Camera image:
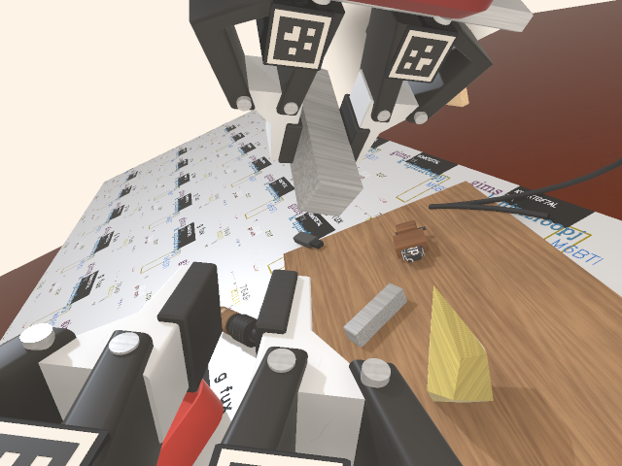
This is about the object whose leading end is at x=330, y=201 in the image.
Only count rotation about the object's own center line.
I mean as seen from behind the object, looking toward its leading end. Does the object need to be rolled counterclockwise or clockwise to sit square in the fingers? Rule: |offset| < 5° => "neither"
Clockwise
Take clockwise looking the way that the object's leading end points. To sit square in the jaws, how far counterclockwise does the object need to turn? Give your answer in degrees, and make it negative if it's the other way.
-13
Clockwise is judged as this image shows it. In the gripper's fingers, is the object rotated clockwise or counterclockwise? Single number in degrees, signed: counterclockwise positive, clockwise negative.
-13
